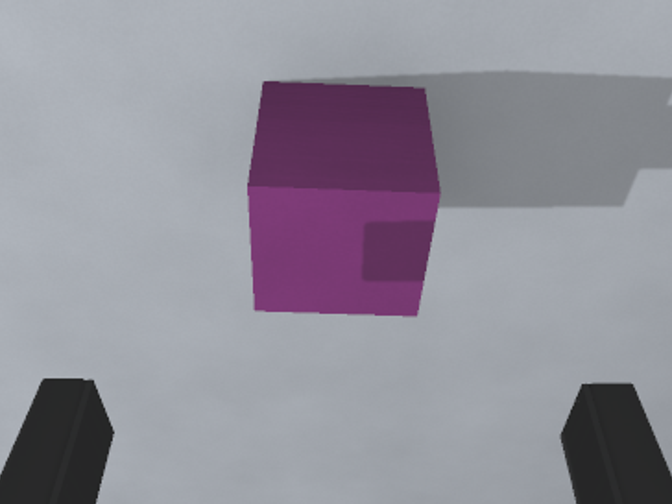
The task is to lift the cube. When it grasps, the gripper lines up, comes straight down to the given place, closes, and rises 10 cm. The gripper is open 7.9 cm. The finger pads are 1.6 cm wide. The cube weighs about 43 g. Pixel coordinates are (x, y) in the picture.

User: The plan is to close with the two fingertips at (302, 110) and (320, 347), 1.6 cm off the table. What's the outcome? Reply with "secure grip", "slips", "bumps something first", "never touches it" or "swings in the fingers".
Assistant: secure grip
